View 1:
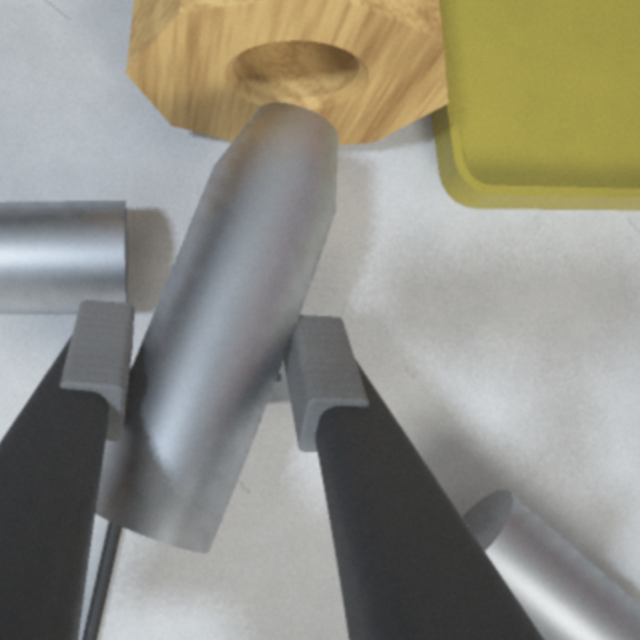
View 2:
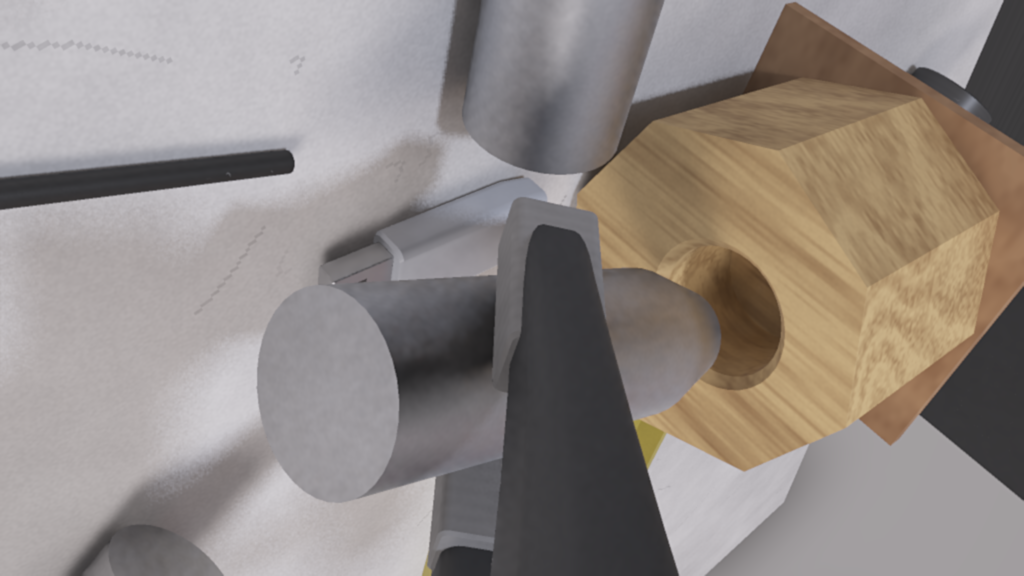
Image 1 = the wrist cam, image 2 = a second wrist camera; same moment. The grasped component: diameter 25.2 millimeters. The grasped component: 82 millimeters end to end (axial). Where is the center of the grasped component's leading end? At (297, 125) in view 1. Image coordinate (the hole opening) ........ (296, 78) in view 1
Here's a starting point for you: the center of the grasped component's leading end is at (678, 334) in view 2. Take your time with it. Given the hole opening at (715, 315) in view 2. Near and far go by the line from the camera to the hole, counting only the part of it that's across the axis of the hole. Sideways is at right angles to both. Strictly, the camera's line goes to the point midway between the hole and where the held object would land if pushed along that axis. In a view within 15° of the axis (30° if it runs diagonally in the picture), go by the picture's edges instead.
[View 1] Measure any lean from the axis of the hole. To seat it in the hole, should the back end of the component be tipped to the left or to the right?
right
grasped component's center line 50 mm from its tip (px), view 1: (208, 363)
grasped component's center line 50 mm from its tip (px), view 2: (499, 364)
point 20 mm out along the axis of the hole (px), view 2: (645, 351)
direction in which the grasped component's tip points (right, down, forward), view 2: [0.63, -0.05, 0.77]
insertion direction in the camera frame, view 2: [0.73, -0.29, 0.62]
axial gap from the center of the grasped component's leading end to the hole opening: 10.6 mm
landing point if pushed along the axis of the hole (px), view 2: (713, 316)
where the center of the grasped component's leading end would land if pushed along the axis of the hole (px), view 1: (297, 78)
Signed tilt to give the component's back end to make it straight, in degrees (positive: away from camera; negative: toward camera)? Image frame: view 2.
+15°
